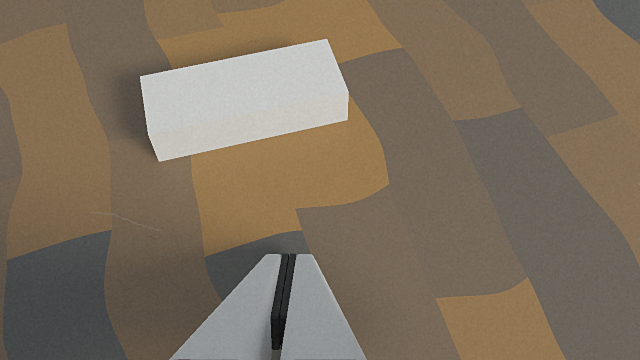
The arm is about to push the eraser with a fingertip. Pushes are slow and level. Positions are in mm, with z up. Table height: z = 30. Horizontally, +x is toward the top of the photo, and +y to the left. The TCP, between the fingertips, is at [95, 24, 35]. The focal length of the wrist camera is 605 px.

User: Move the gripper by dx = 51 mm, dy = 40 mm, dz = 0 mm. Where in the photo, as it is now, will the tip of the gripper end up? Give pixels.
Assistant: [158, 108]

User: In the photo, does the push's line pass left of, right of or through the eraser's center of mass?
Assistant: Left of it

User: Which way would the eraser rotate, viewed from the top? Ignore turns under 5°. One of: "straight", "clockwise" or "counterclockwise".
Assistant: clockwise

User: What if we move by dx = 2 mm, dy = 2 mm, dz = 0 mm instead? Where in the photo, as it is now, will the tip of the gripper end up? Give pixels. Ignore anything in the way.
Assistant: [279, 260]

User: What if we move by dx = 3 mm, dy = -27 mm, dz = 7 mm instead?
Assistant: [404, 242]
